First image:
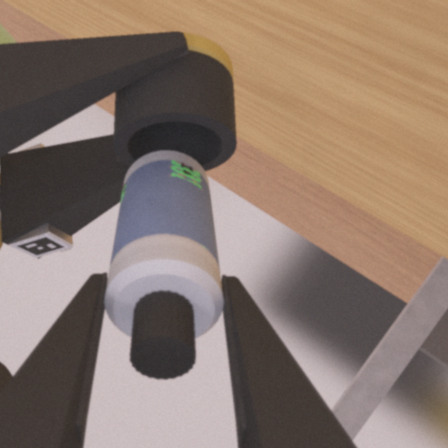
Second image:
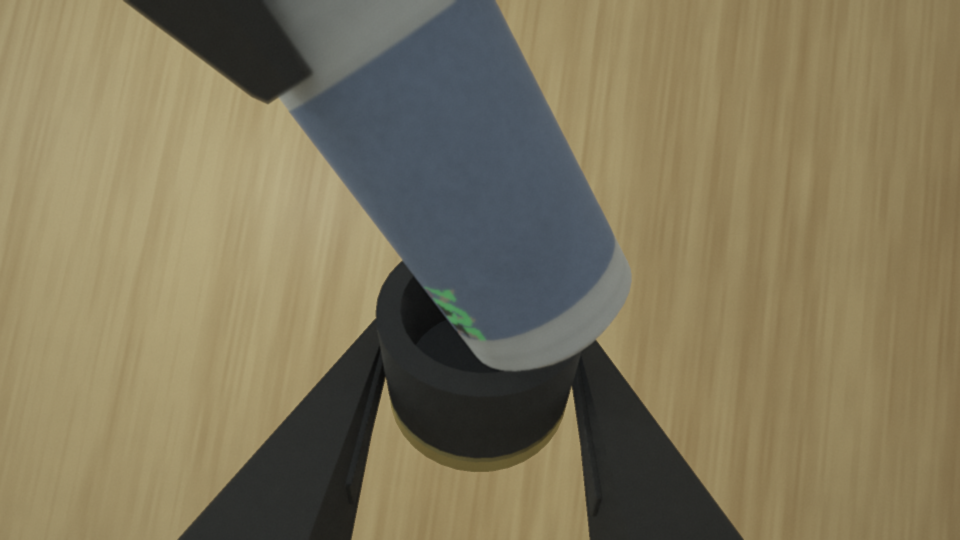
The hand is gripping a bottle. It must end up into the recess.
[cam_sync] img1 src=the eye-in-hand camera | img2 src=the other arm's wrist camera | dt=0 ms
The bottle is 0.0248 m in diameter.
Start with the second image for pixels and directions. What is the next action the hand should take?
Tilt the bottle's back end 33° right and 9° towards the camera, pivoting on its leading end. Move the bottle 10.6 mm left and 5.1 mm away from the camera. Then guide it straight in.
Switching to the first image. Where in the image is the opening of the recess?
(174, 148)
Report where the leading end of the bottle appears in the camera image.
(166, 186)
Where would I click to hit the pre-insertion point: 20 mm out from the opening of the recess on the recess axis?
(175, 216)
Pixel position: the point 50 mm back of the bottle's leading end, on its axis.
(163, 308)
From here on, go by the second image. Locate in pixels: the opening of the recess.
(482, 304)
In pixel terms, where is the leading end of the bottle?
(552, 312)
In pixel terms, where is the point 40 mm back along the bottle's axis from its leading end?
(389, 53)
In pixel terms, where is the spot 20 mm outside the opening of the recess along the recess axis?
(487, 204)
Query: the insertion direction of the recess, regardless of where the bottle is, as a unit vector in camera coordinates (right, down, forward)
[-0.03, 0.71, 0.71]
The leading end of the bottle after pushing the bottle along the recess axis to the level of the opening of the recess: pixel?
(547, 337)
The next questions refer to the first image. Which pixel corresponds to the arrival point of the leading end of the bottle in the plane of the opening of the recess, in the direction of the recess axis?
(166, 167)
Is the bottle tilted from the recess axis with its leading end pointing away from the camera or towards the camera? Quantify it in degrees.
Away, 35°
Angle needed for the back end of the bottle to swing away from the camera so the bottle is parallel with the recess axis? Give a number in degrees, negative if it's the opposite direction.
35
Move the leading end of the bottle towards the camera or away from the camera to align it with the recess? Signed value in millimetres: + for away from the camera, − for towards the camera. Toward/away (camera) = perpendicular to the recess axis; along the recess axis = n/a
-11.5
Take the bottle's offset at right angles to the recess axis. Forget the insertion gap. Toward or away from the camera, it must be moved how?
Toward the camera
